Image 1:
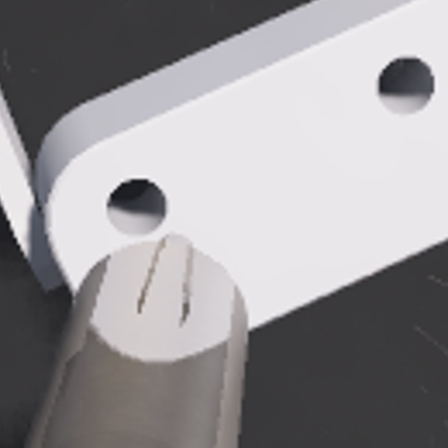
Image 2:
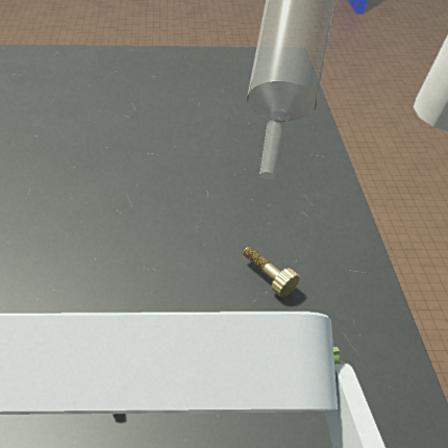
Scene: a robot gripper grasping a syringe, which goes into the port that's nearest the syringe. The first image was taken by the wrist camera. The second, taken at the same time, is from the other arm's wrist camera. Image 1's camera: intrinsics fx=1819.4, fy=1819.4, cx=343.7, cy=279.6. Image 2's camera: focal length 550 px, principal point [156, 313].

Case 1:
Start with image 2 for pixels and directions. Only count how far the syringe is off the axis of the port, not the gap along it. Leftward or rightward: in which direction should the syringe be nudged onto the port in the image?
Rightward

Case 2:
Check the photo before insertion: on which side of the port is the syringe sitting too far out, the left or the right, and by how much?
The left, 1 mm

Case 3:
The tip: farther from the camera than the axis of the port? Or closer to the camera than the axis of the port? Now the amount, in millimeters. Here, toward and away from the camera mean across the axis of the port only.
Closer, 4 mm

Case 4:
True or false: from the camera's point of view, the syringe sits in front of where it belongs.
True

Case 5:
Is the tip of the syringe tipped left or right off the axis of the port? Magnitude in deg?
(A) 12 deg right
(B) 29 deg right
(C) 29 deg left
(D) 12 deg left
D
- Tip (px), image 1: [175, 251]
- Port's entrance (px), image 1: [137, 207]
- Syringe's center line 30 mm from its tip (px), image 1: [140, 415]
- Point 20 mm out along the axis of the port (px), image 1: [164, 275]
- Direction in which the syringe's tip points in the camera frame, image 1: [-0.01, -0.37, 0.93]
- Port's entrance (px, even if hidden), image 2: [280, 319]
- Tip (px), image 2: [268, 175]
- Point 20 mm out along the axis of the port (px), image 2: [274, 214]
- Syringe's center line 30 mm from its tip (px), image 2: [294, 30]
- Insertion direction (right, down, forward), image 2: [0.01, 0.98, -0.20]
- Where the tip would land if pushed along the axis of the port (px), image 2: [275, 315]
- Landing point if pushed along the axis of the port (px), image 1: [137, 166]
